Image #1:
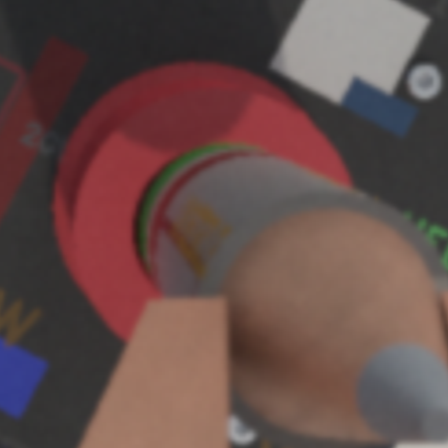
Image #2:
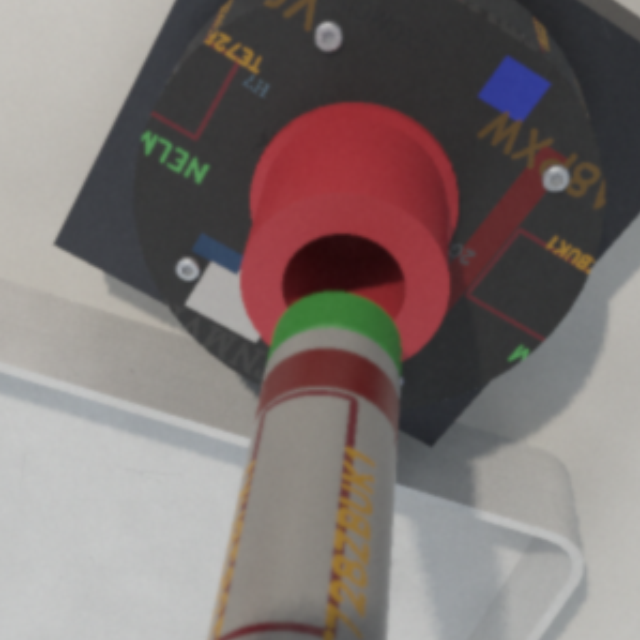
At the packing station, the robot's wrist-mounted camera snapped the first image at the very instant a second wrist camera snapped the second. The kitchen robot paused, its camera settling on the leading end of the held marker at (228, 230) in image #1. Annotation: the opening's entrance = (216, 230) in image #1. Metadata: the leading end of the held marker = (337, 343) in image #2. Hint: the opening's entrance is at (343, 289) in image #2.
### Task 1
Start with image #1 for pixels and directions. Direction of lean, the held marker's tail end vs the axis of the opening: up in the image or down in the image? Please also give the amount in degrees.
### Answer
up, 1°
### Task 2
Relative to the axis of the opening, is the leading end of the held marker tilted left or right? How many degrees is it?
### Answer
0°
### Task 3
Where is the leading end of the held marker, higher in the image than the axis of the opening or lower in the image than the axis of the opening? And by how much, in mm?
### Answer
higher, 1 mm
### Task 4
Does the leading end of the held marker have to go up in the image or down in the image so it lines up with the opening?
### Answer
down
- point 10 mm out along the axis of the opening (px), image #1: (225, 241)
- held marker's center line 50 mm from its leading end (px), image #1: (297, 294)
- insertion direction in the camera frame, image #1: [-0.08, 0.02, 1.00]
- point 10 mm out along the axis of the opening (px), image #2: (339, 324)
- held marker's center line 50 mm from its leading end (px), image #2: (302, 604)
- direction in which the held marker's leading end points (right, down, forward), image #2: [0.11, -0.61, 0.78]
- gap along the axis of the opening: 13 mm
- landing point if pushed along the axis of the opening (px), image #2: (342, 297)
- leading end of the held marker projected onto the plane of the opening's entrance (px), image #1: (216, 216)
